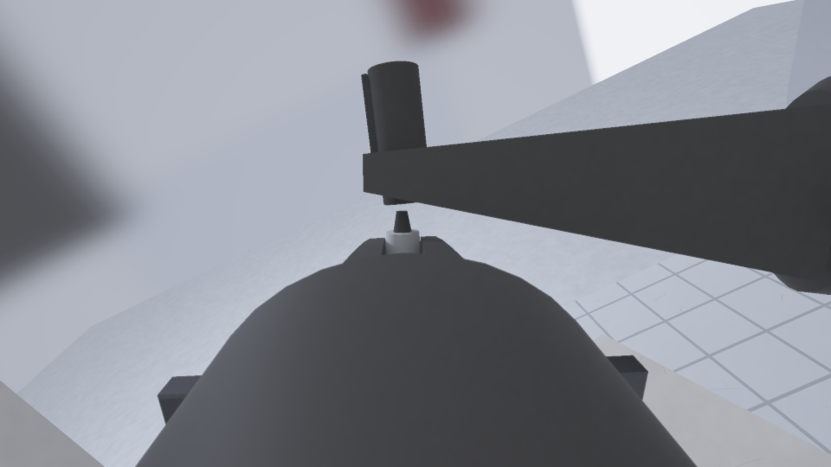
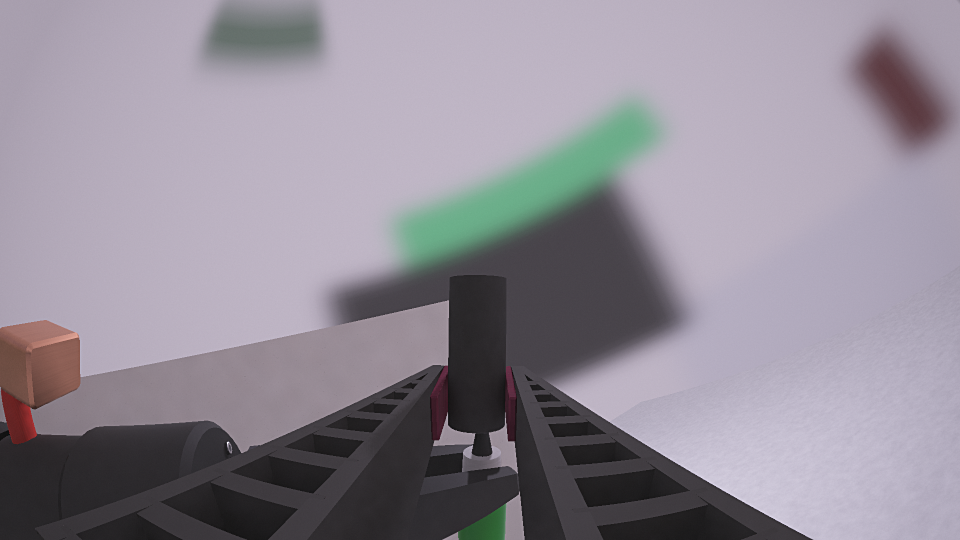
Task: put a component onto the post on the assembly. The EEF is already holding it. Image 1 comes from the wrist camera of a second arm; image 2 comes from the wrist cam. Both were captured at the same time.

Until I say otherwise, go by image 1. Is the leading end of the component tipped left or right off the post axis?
Right
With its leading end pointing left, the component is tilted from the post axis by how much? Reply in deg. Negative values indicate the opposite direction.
-5
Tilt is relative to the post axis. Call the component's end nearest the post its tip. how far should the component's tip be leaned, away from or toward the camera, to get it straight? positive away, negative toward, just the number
+2°
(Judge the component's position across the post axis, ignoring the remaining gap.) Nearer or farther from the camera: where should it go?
farther
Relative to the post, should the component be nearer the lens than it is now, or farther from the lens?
Farther
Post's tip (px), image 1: (401, 211)
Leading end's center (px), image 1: (407, 202)
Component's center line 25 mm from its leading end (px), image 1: (400, 138)
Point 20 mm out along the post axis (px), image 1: (400, 161)
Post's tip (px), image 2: (482, 431)
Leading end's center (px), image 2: (476, 425)
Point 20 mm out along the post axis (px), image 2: (482, 378)
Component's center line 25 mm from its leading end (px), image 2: (477, 354)
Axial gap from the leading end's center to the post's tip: 3.9 mm
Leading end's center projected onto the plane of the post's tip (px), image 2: (476, 435)
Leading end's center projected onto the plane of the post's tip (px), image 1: (408, 212)
